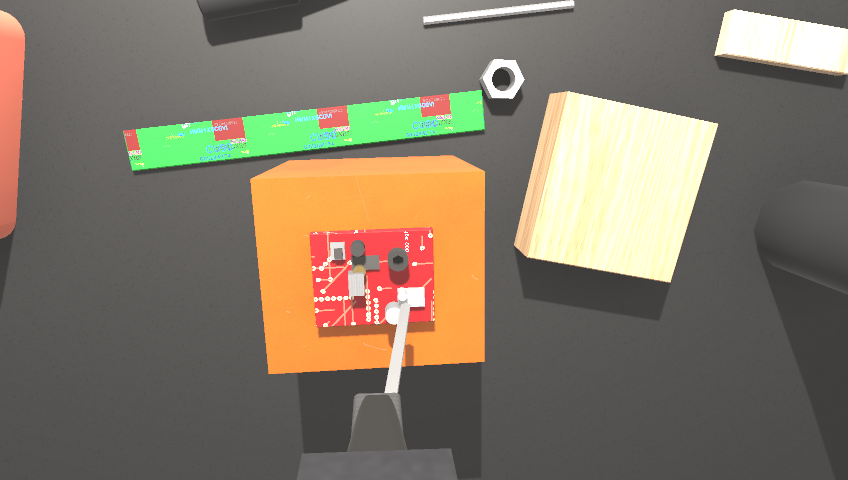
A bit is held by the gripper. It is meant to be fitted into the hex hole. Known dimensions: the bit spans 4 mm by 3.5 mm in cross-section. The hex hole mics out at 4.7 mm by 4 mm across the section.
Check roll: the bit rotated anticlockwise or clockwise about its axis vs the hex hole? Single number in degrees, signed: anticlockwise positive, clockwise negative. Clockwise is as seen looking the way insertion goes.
-2

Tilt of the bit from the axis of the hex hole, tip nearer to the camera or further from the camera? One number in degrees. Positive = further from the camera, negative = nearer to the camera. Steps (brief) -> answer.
If it were straight, the bit would be seen about 20° from end-on
It's seen about 27° from end-on
Its tail end leans 27 - 20 = 7° further from the camera, so its tip points nearer to the camera
So: -7

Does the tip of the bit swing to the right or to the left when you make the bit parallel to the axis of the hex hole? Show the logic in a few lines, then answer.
Tip at [405, 306]
30 mm back along its center line: [398, 349]
If it were straight, that would be at [410, 339]
The difference has a component of 13.2 px to the left
At about 3.15 px/mm, that's 13.2 / 3.15 = 4.2 mm
Its tail end leans asin(4.2 / 30) = 8° that way, so its tip points to the right
So: Left

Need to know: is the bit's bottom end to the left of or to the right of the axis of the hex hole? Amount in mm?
Right, 0.3 mm

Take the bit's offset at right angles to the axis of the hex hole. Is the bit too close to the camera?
No.

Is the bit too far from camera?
Yes

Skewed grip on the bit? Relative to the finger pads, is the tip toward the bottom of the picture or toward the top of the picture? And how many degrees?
Up, 5°
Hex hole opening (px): [398, 261]
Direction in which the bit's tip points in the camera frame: [0.05, -0.33, 0.94]
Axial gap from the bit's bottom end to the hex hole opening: 7.1 mm
